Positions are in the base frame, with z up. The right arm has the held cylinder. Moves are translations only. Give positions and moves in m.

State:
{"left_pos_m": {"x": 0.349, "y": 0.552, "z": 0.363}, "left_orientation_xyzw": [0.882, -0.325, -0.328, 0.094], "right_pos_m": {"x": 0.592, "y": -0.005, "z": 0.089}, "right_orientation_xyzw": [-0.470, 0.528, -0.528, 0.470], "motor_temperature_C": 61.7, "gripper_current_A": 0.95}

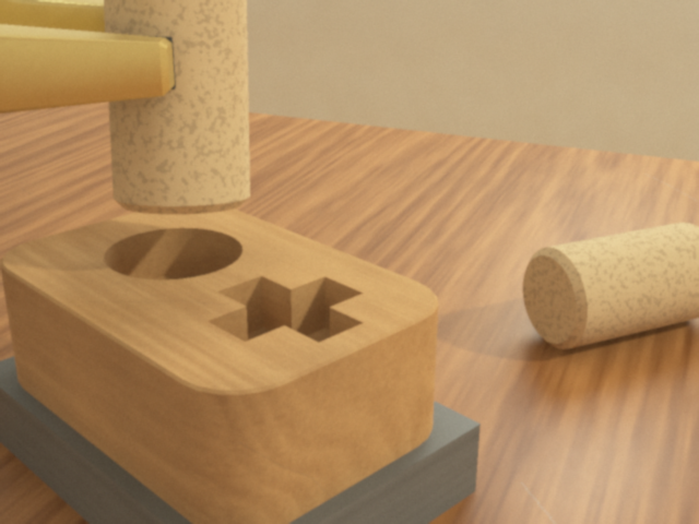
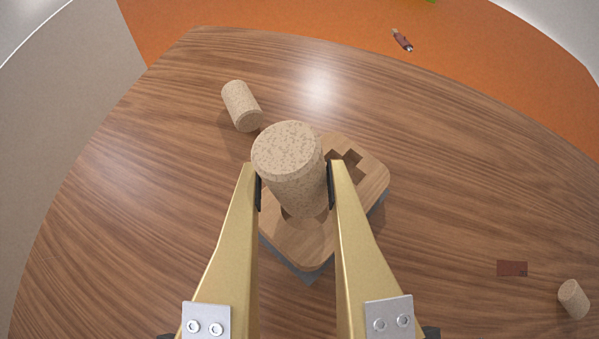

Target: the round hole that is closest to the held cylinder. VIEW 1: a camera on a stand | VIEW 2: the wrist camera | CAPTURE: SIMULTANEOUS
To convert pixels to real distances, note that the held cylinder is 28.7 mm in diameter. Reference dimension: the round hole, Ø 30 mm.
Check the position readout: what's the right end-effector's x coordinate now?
0.592
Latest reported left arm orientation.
[0.882, -0.325, -0.328, 0.094]
